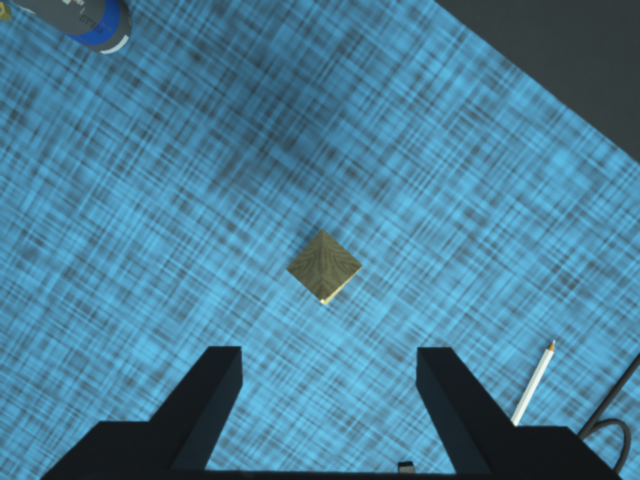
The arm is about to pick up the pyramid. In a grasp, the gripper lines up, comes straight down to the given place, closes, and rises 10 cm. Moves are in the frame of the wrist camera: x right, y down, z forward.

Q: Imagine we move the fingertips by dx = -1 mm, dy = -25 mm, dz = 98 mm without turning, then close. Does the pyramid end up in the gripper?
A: No

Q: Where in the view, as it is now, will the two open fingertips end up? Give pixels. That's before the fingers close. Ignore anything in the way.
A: (274, 276) and (372, 276)

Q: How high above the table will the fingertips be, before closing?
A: 81 mm
